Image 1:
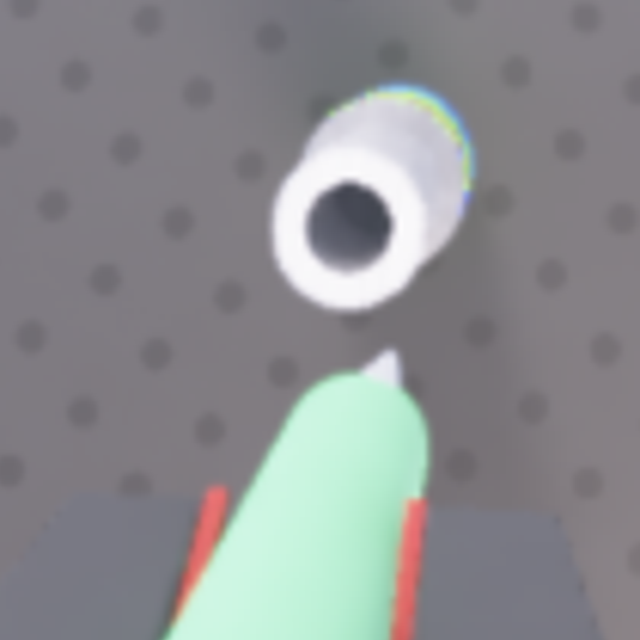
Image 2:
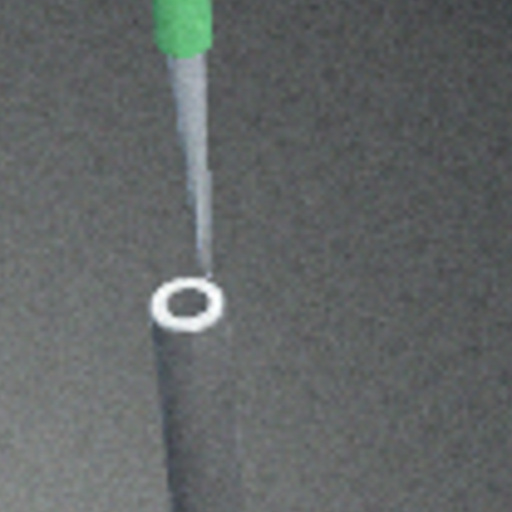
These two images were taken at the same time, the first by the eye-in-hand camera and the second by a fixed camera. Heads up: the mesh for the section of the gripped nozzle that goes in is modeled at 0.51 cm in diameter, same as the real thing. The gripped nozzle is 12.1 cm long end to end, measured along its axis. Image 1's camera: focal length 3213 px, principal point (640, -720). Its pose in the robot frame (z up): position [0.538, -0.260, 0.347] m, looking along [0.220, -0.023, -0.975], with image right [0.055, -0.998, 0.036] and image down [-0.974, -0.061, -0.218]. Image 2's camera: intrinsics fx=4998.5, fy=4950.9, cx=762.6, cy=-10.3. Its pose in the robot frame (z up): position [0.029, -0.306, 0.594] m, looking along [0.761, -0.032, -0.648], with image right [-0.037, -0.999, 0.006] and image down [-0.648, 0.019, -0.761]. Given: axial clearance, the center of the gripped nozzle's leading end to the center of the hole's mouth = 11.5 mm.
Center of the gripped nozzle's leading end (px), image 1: (389, 361)
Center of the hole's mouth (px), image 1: (349, 227)
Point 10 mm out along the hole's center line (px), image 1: (341, 237)
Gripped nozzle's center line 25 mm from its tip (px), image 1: (371, 408)
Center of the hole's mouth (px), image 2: (187, 303)
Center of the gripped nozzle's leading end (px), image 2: (206, 278)
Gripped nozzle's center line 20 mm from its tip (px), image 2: (196, 169)
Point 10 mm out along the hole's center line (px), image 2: (182, 250)
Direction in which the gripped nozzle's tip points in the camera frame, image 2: [-0.01, 0.76, 0.65]
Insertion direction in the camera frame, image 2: [-0.01, 0.76, 0.65]
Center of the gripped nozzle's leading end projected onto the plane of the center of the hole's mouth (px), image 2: (212, 339)
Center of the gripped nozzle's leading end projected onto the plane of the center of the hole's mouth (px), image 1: (396, 342)
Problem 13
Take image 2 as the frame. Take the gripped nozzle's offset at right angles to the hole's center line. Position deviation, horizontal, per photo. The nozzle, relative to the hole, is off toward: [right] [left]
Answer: Right
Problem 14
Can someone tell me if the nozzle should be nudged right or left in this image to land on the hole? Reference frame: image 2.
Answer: It should be nudged left.
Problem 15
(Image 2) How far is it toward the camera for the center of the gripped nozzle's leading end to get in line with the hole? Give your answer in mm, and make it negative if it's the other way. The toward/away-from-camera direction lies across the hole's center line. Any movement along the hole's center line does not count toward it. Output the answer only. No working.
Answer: -7.6
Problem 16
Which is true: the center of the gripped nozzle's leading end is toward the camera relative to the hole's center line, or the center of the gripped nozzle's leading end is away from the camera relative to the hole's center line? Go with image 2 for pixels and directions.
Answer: Toward
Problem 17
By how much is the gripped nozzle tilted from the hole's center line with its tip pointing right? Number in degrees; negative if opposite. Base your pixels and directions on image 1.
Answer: 0
